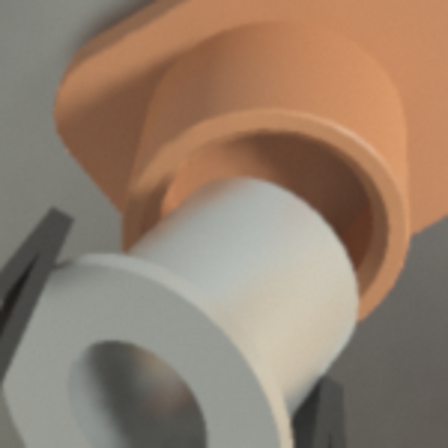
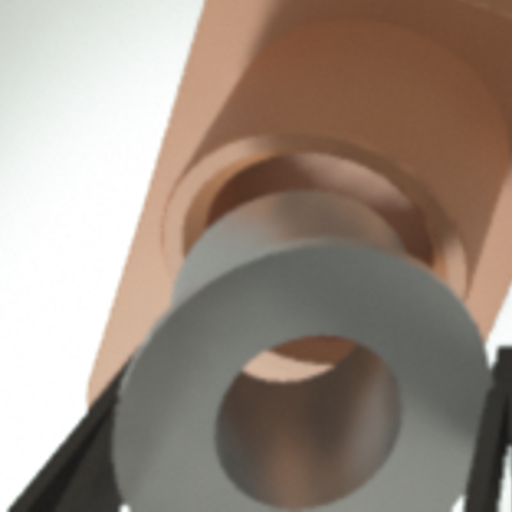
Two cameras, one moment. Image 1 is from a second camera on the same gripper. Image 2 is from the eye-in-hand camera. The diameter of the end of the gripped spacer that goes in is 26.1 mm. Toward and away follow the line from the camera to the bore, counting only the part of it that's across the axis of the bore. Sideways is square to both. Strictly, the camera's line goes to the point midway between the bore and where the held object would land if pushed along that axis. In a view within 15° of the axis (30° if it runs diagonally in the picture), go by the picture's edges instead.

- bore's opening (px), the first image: (266, 236)
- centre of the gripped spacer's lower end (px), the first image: (261, 274)
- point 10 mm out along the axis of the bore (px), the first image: (260, 288)
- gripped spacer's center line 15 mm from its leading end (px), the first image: (191, 351)
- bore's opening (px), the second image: (314, 260)
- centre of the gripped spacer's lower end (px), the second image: (293, 304)
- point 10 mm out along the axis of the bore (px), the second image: (285, 322)
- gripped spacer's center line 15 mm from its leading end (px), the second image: (302, 370)
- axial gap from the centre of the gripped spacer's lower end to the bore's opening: 7 mm
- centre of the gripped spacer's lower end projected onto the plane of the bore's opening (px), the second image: (314, 260)
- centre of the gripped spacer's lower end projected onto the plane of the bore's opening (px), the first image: (265, 236)
